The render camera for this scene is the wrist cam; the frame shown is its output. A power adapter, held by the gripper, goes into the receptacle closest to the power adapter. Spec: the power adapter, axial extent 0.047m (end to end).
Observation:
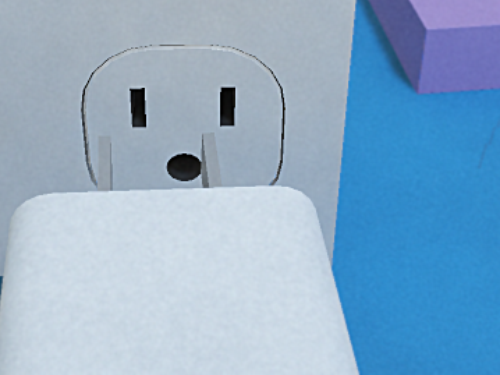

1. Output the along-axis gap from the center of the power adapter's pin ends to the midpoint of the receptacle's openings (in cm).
1.61
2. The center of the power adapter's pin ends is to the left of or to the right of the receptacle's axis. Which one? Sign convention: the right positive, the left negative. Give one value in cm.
-0.35
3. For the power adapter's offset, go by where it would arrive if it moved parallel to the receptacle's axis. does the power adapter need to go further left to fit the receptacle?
no
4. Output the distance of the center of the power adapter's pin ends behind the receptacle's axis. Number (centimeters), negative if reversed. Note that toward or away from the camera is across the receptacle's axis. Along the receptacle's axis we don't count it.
-0.48
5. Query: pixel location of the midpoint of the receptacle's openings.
(183, 136)
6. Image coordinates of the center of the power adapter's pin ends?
(156, 183)
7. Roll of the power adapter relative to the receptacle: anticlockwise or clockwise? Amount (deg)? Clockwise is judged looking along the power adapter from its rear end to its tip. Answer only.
2° clockwise
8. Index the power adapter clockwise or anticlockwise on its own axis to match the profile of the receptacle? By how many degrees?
2° anticlockwise
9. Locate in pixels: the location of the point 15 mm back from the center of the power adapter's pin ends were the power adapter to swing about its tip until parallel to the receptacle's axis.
(151, 270)
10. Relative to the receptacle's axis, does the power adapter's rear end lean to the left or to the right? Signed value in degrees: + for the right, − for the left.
4
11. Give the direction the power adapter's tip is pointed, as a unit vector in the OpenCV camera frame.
[-0.07, -0.55, 0.83]
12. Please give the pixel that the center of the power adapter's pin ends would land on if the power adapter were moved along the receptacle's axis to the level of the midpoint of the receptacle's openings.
(160, 108)
